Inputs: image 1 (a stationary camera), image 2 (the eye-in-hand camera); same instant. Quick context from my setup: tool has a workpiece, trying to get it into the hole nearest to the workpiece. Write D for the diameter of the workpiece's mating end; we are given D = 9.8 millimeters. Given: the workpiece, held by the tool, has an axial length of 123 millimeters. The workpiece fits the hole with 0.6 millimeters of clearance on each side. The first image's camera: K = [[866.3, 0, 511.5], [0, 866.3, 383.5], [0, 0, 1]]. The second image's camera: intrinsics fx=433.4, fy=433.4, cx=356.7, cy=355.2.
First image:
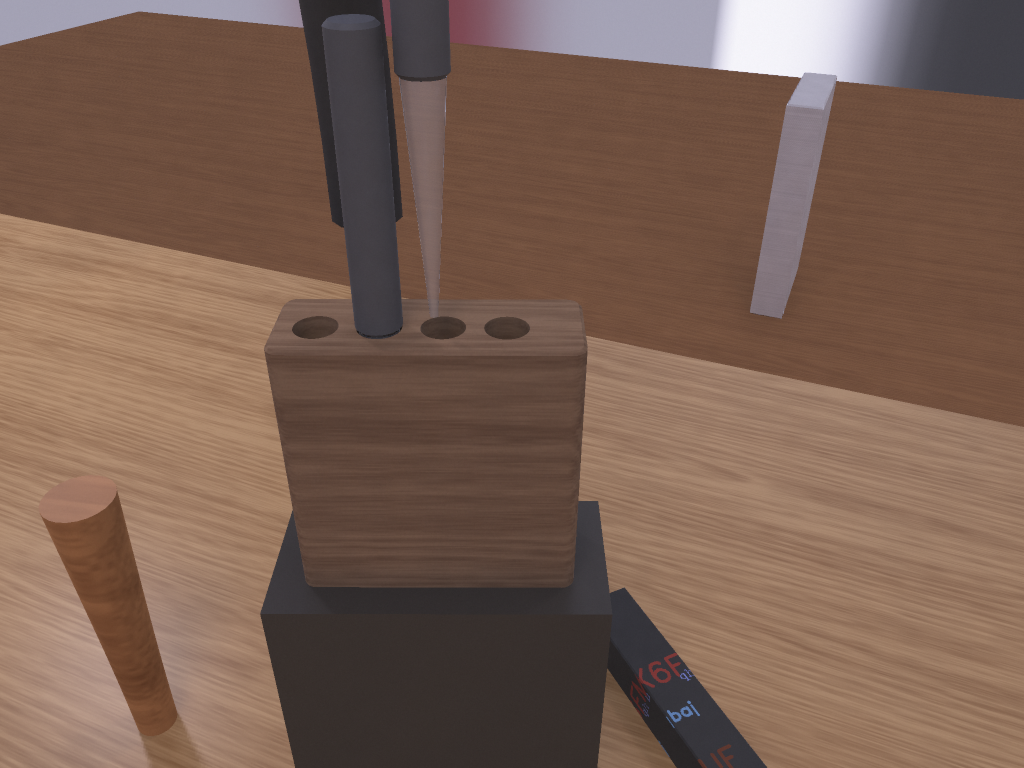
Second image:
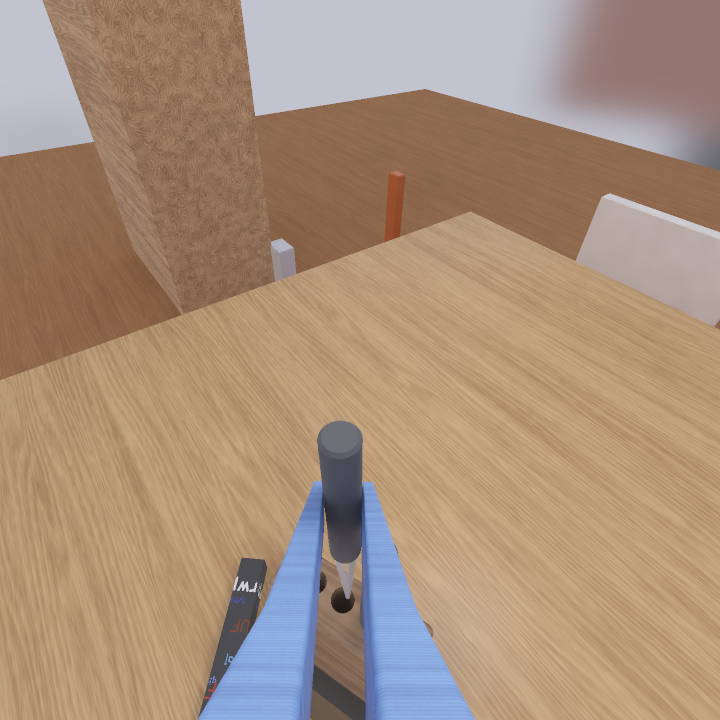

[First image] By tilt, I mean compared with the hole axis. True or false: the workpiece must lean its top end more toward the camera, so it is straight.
True

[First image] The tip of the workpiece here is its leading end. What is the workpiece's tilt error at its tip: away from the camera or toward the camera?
The tip is off by 2° toward the camera.

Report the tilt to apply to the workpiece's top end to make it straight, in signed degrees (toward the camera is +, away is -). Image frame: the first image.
+2°

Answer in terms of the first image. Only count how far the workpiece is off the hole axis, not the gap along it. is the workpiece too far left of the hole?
yes

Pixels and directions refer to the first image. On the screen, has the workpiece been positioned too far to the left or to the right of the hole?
It has been positioned too far to the left.

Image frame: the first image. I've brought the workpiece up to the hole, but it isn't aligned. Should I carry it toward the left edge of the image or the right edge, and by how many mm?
The right edge, 2.0 mm

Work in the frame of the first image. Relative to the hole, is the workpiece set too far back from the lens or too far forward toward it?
Too far forward toward the lens, 1.0 mm.

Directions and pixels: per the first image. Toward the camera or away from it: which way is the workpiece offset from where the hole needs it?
Toward

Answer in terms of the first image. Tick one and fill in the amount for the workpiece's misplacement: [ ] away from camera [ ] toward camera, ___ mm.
Toward camera, 1.0 mm
